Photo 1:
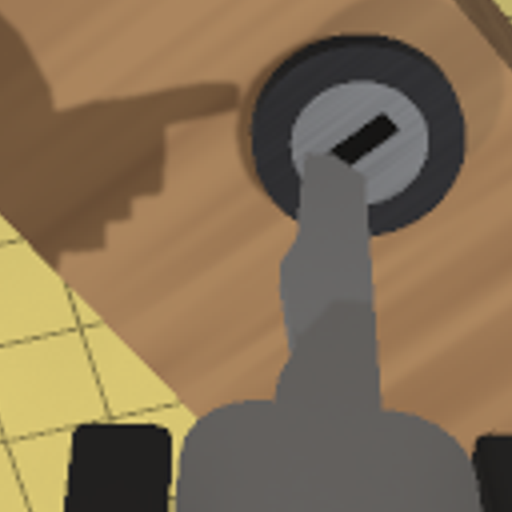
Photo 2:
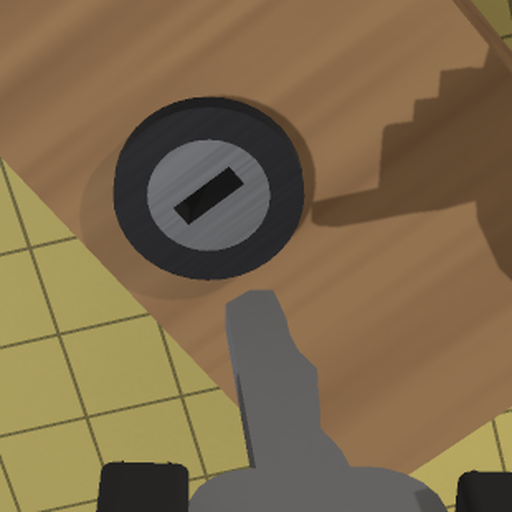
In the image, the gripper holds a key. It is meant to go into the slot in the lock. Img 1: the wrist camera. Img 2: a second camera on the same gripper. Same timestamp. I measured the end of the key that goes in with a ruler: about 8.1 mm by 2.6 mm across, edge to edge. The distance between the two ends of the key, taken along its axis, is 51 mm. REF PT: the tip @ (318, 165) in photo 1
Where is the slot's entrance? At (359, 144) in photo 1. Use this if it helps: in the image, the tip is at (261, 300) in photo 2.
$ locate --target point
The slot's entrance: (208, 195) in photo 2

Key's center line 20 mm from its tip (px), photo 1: (321, 314)
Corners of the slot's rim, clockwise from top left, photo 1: (318, 157), (383, 111), (400, 130), (335, 176)
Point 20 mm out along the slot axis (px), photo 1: (385, 255)
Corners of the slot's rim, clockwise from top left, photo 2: (172, 207), (229, 166), (244, 183), (188, 225)
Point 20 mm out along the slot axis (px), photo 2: (208, 292)
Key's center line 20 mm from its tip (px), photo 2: (286, 407)
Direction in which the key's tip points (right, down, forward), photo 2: [-0.07, -0.19, 0.98]
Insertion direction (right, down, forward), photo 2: [0.00, -0.28, 0.96]
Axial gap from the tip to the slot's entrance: 13.4 mm
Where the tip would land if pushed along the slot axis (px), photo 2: (256, 236)
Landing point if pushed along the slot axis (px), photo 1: (306, 98)
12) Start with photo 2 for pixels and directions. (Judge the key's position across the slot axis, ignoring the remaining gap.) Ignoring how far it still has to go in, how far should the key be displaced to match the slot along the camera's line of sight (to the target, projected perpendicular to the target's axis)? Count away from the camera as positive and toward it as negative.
-5.4 mm
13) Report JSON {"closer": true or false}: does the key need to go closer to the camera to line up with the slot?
{"closer": true}
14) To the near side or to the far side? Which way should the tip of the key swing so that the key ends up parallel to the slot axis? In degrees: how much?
Near side, 5°
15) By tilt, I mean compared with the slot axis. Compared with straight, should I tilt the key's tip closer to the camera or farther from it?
Closer to the camera.
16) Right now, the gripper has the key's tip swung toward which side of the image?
Left
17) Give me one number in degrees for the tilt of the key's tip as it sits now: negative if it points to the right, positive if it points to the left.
+4°
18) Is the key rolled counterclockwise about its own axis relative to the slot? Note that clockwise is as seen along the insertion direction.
No
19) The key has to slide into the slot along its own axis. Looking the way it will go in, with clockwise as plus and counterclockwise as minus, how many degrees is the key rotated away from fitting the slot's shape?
+41°
